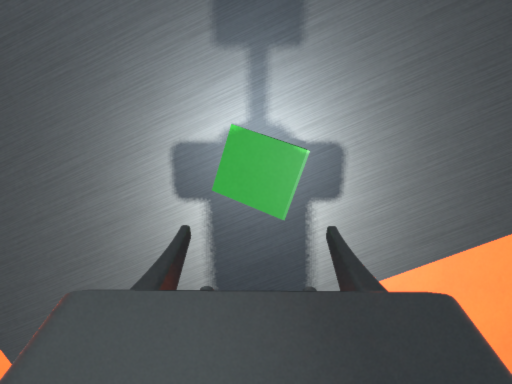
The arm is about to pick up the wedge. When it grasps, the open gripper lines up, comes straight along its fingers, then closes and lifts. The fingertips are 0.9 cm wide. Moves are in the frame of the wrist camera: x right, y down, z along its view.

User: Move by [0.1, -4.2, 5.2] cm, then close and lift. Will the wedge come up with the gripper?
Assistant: No

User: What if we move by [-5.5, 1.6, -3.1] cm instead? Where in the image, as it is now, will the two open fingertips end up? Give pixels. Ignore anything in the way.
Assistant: [41, 279] and [213, 280]

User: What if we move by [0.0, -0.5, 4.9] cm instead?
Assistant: [206, 214] and [309, 214]

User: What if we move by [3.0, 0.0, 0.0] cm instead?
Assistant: [247, 231] and [383, 231]

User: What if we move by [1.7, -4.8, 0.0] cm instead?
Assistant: [223, 140] and [358, 140]

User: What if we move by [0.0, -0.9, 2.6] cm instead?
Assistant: [200, 211] and [315, 211]

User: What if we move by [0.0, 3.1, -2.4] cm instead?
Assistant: [177, 309] and [340, 310]

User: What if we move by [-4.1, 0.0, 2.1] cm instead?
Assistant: [131, 226] and [250, 227]
